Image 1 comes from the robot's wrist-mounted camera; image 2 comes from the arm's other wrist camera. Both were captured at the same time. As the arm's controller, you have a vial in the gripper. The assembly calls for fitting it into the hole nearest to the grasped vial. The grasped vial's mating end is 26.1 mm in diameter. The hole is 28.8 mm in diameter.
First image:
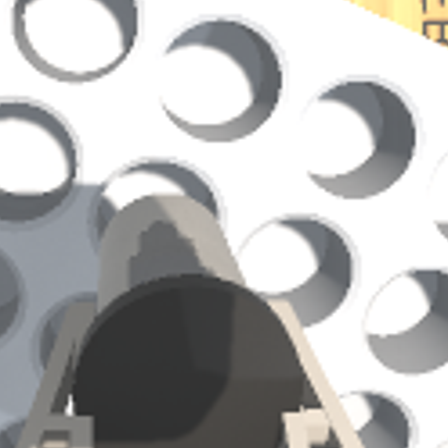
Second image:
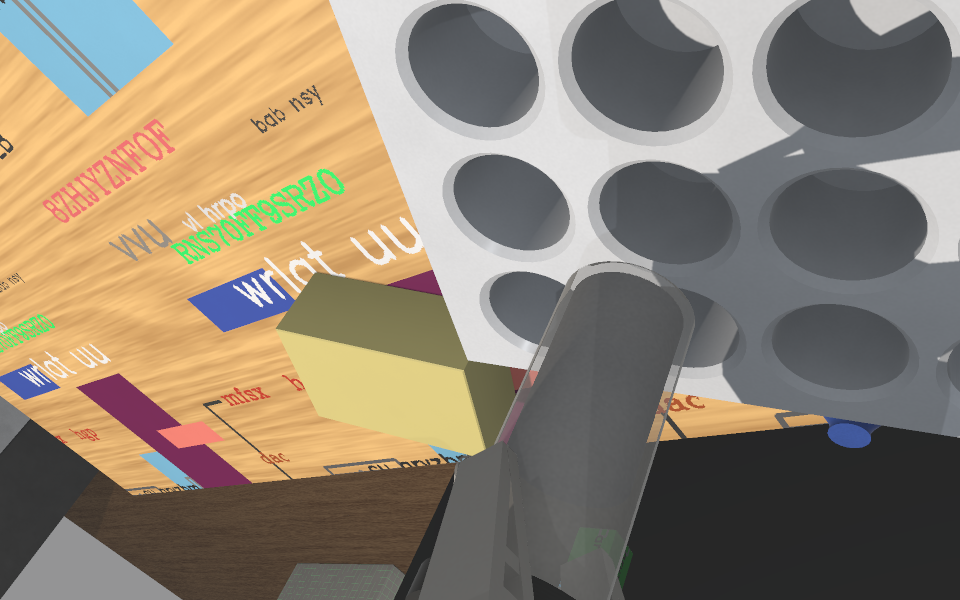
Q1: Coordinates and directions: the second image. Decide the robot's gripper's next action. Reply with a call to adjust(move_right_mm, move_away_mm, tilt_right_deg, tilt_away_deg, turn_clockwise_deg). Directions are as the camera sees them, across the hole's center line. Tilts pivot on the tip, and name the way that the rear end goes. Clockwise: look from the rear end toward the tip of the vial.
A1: adjust(0.1, -0.1, 0, 0, 0)
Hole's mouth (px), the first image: x=158, y=223
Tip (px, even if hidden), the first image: x=163, y=252
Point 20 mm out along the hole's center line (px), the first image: x=162, y=246
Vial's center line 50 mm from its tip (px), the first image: x=179, y=340
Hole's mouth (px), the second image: x=661, y=221
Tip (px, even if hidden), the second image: x=629, y=306
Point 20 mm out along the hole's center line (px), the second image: x=636, y=287
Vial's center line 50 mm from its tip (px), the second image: x=545, y=528
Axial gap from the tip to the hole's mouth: 25.2 mm
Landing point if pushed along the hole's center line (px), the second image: x=661, y=221
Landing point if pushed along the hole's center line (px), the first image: x=158, y=222
